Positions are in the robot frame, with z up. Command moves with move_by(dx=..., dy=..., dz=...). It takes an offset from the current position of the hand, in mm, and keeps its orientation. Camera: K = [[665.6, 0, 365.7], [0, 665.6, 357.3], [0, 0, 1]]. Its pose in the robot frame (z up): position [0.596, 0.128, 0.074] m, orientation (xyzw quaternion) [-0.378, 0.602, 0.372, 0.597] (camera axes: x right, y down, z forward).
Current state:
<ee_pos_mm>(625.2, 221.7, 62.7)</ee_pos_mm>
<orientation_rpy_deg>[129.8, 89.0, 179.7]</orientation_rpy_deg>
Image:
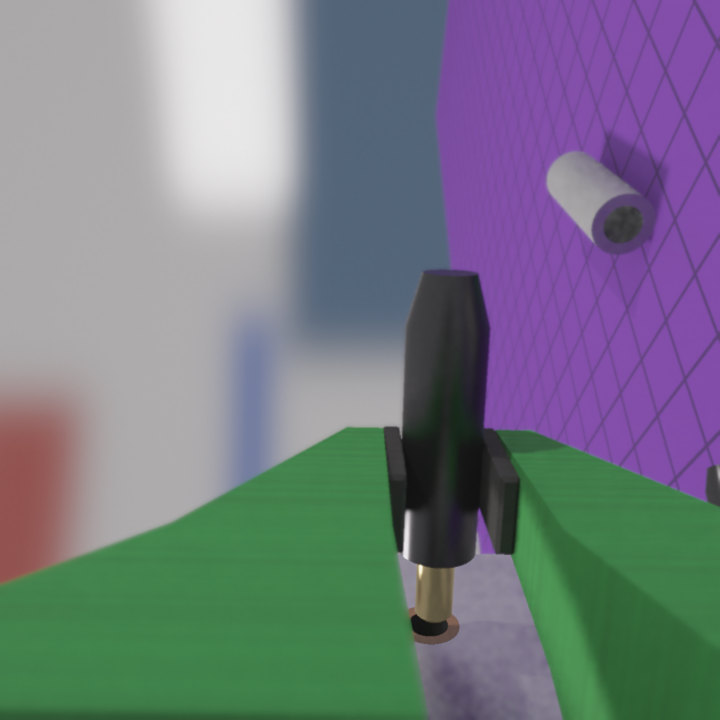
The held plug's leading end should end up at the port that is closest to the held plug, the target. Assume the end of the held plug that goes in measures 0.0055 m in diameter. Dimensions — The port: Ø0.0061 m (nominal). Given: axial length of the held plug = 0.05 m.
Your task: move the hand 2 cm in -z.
move_by(dx=0.0, dy=0.0, dz=-20.0)
